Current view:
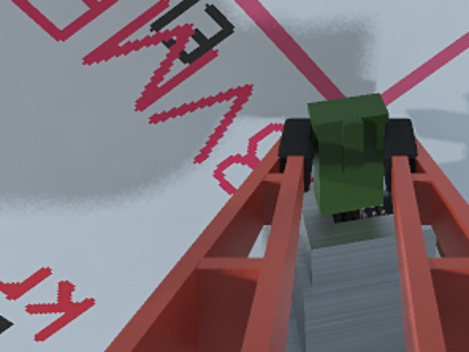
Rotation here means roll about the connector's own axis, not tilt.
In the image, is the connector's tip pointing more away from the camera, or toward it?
away
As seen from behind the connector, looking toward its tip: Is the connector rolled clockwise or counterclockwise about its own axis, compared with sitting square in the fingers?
counterclockwise
